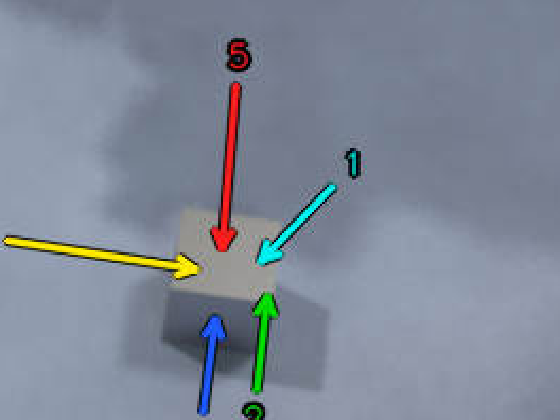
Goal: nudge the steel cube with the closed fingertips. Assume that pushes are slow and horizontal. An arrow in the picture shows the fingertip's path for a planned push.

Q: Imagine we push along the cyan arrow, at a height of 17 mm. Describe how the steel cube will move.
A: It slides, and turns clockwise by about 20° (seen from above).
